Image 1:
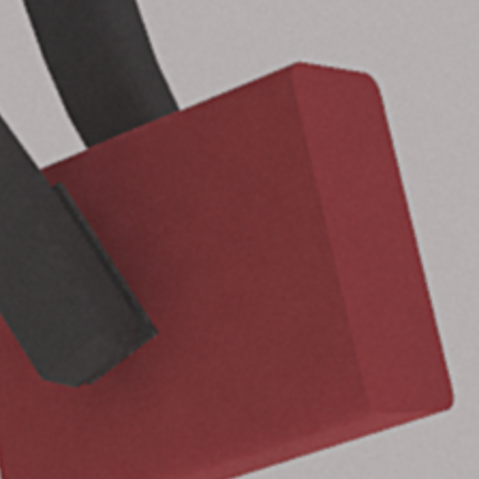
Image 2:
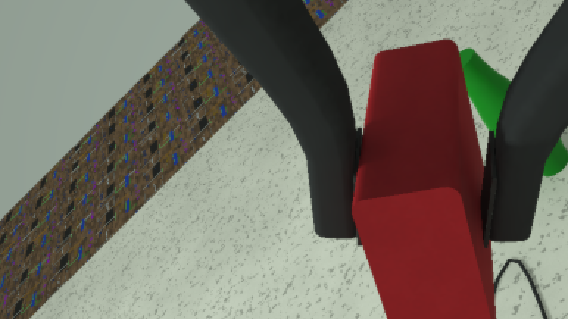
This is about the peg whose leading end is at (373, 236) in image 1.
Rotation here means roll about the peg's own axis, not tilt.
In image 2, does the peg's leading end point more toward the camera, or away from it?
away

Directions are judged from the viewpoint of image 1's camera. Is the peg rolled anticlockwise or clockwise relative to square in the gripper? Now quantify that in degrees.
14° clockwise

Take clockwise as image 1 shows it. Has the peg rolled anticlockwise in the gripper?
no

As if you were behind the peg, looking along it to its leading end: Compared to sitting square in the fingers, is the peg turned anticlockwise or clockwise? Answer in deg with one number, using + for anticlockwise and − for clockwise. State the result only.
14
